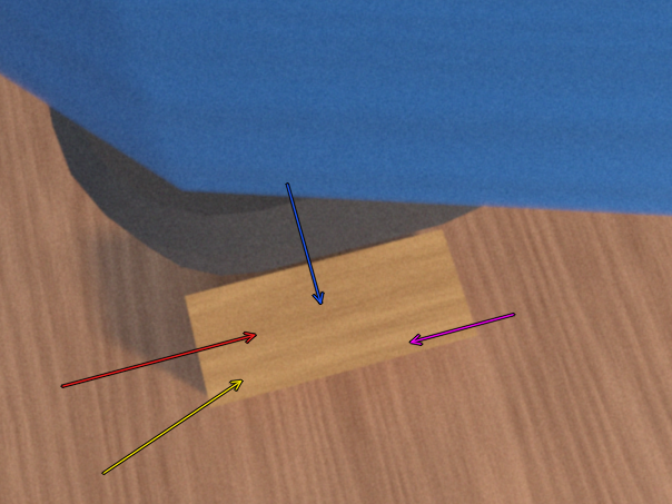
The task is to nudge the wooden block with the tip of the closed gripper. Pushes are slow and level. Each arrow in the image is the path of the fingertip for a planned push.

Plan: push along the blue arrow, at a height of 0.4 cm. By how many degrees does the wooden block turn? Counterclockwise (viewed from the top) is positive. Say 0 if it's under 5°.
0
